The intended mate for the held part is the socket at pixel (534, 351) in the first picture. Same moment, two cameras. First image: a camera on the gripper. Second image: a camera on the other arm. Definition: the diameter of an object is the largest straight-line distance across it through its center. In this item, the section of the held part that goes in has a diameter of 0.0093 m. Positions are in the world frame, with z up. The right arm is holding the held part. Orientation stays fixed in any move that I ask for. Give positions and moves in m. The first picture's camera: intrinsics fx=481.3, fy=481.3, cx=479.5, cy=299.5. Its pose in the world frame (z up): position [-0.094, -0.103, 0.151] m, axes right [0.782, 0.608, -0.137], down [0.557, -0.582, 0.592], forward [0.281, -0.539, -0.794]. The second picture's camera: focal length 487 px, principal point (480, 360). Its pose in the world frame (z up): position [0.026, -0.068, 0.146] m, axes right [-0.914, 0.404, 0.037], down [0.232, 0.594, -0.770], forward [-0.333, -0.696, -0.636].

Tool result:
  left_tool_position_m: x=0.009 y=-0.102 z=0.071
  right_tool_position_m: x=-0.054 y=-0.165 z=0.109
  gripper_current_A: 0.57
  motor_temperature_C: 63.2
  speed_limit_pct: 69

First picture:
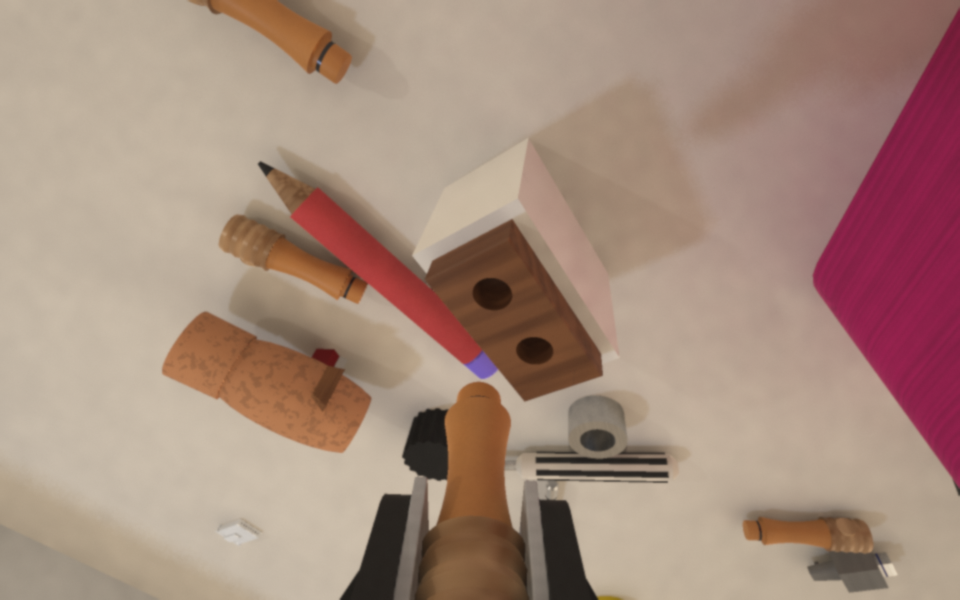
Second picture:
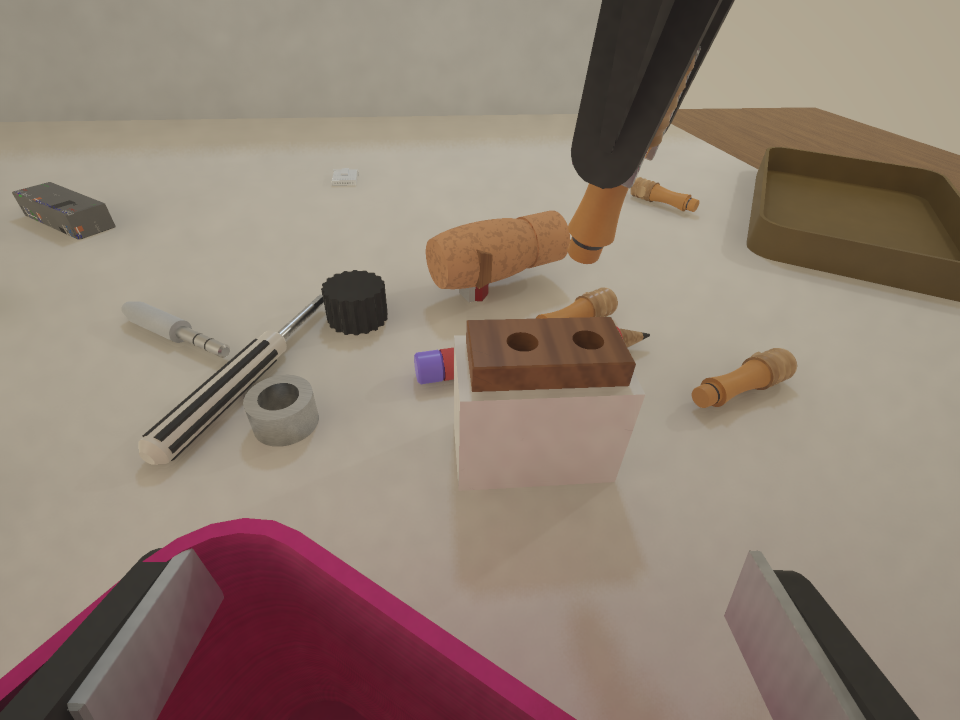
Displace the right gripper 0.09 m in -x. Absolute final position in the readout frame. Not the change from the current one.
x=-0.144 y=-0.165 z=0.109
